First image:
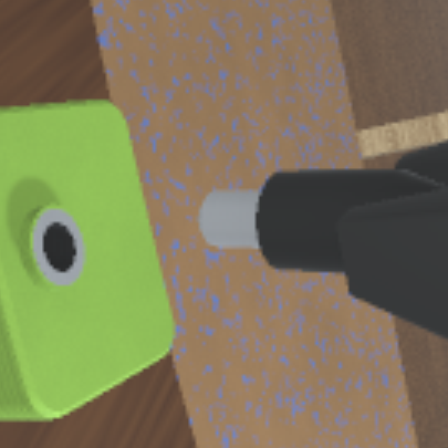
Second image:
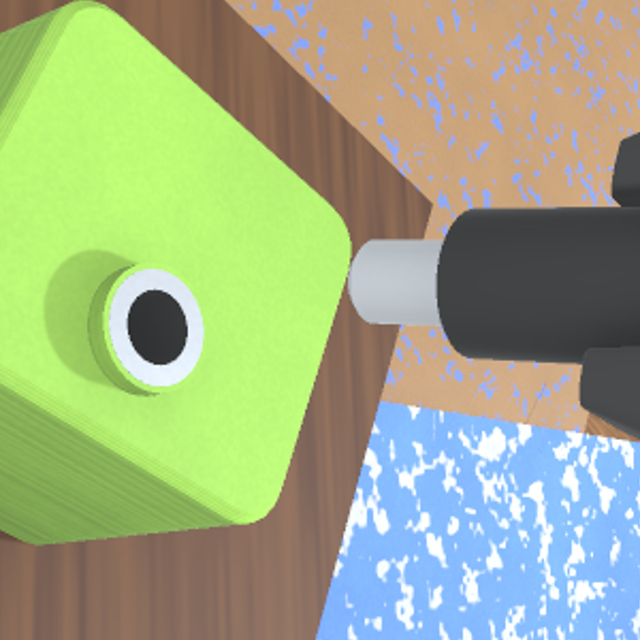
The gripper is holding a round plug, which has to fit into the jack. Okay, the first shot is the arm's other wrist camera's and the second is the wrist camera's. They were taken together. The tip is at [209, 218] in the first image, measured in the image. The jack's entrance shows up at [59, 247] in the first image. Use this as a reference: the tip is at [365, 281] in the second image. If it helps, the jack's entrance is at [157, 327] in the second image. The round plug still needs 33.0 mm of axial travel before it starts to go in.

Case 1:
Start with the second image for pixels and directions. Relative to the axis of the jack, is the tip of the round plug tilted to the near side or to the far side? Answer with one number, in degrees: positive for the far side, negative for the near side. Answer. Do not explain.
-3
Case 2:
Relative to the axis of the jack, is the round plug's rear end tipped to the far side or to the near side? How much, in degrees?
3° to the far side
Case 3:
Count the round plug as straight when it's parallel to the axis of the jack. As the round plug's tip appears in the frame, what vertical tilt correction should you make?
Tip tilted down
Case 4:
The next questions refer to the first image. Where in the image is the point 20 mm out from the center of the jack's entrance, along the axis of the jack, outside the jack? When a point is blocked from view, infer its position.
[145, 230]
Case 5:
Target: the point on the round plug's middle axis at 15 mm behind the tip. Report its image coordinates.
[288, 220]
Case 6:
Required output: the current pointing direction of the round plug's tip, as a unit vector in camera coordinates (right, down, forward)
[-0.89, 0.01, 0.46]
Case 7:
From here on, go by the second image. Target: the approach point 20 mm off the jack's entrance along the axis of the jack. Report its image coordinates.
[278, 300]
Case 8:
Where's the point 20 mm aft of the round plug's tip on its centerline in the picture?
[527, 284]
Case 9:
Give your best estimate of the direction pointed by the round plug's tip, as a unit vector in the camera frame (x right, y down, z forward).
[-0.89, 0.01, 0.46]
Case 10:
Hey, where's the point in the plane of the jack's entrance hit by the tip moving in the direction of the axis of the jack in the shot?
[157, 327]
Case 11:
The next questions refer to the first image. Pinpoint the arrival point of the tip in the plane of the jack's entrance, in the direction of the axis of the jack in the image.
[59, 247]
